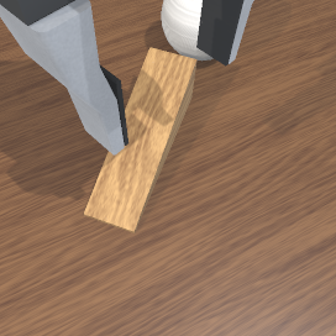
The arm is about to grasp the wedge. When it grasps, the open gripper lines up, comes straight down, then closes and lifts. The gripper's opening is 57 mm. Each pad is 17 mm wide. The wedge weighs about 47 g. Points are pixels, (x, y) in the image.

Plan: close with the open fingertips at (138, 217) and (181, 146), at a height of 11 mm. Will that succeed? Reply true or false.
false
